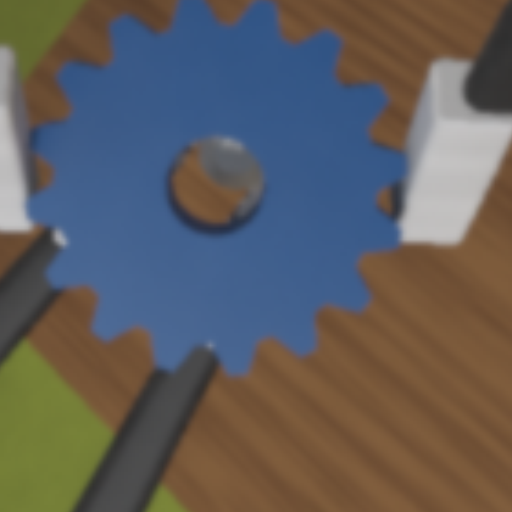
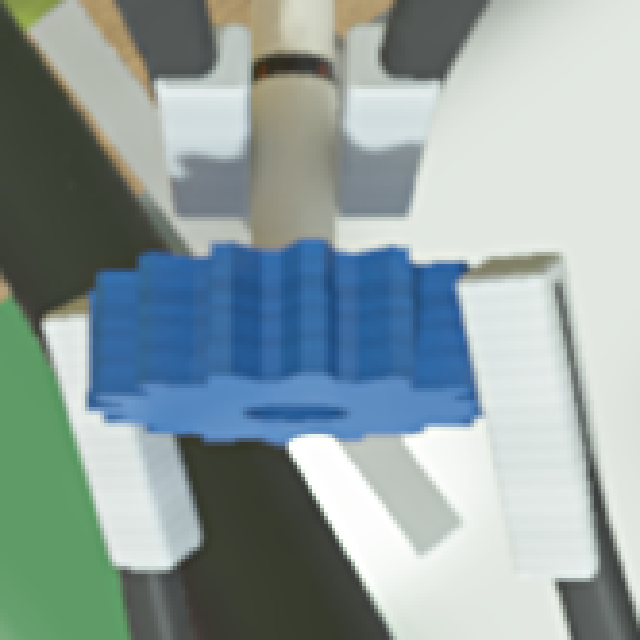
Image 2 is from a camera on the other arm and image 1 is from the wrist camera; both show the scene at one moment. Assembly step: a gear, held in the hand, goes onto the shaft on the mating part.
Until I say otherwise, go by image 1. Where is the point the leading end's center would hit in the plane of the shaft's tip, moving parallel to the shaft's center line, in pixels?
[218, 176]

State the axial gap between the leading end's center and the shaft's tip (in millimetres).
1 mm

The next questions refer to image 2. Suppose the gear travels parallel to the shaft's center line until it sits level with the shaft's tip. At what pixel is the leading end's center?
[295, 286]

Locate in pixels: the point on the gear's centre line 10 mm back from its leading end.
[295, 396]

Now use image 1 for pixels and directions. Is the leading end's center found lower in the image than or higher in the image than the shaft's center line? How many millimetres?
Lower, 3 mm

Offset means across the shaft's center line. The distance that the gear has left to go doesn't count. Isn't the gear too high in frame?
No

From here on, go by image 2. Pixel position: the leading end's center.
[295, 295]

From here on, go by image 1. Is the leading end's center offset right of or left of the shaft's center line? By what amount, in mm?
Left, 2 mm

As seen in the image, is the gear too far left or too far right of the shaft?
Too far left

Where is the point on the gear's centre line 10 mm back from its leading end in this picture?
[215, 185]

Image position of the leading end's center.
[218, 177]

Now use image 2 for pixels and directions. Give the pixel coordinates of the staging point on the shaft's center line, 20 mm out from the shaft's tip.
[294, 493]

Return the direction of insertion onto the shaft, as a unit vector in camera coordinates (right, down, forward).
[0.00, -0.99, 0.16]

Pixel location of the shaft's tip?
[294, 295]

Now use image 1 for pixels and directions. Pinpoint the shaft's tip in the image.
[236, 152]
